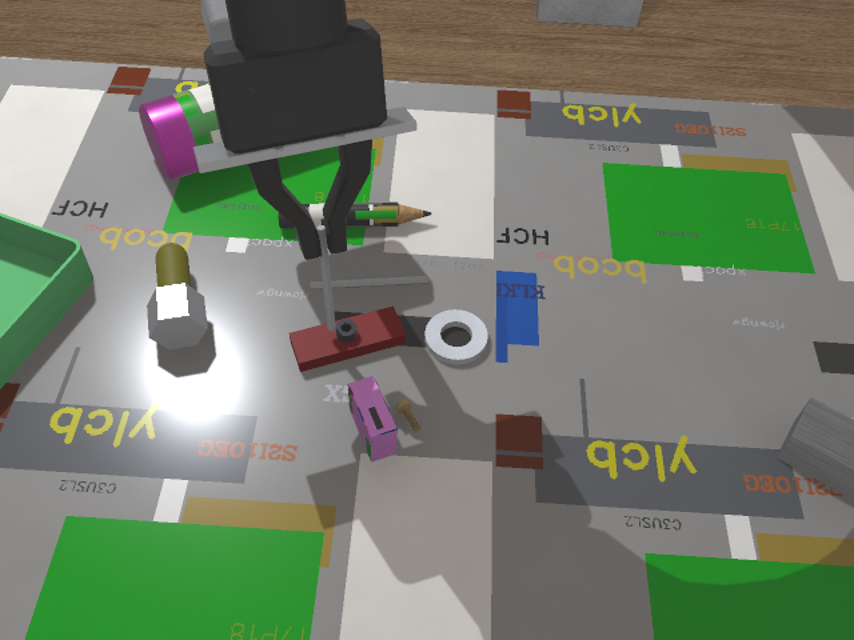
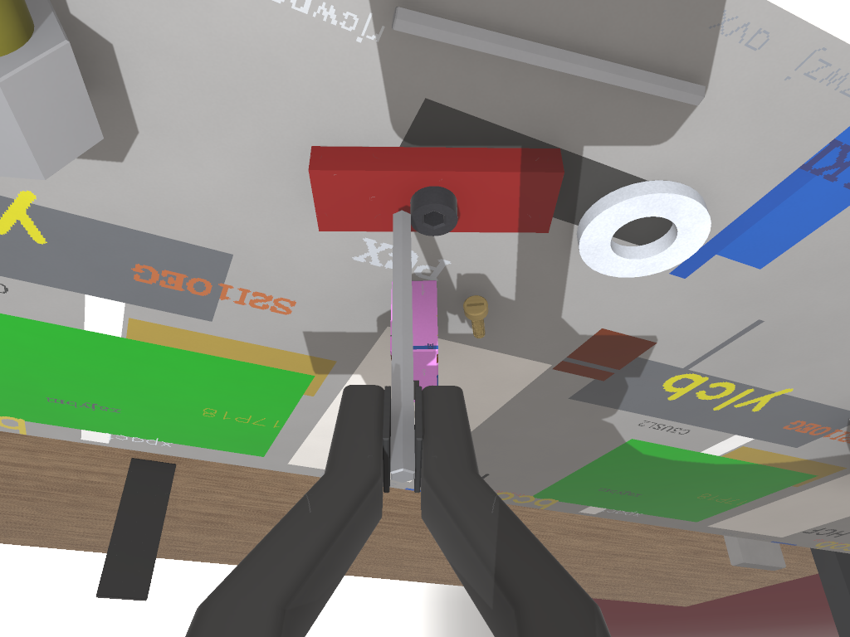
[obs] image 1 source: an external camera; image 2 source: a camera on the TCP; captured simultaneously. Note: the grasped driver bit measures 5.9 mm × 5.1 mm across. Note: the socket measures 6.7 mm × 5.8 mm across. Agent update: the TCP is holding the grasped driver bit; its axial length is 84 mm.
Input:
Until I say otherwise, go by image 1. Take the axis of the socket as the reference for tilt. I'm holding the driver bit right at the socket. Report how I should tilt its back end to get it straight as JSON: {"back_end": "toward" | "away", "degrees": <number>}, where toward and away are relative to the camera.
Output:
{"back_end": "toward", "degrees": 8}
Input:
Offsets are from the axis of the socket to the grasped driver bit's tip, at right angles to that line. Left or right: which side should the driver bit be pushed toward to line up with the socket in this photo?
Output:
right
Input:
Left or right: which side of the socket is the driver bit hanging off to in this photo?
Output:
left
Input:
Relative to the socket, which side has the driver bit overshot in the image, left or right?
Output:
Left
